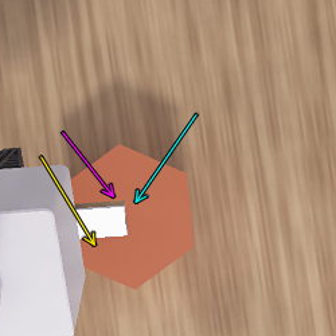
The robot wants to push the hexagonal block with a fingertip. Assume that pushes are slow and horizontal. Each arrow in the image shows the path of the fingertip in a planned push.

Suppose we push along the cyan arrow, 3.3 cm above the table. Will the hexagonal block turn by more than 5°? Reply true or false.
false
